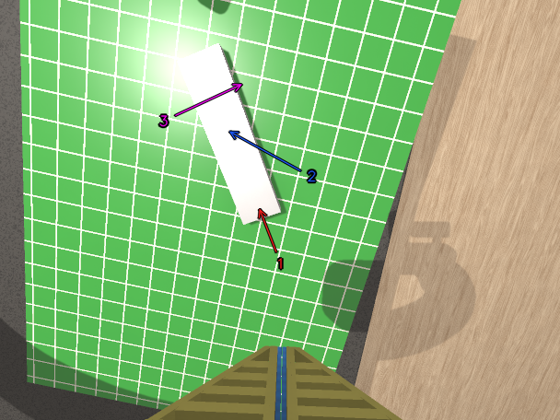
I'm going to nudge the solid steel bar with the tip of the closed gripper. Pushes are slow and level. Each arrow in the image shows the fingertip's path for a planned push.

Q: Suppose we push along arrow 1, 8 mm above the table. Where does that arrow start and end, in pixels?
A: From (276, 252) to (259, 209)

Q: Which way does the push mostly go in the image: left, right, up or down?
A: up

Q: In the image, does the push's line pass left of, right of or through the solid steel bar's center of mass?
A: Through it

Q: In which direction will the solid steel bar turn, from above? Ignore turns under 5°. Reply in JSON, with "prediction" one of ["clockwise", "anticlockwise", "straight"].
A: {"prediction": "straight"}
